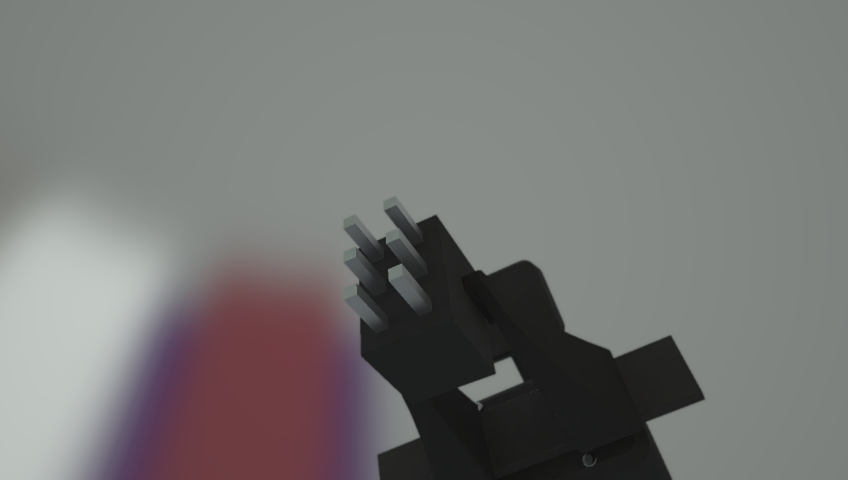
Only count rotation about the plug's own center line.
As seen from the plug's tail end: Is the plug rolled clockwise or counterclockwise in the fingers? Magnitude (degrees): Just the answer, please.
Counterclockwise, 4 degrees

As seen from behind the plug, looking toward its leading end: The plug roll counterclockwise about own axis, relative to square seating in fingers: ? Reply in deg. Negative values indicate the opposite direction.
4
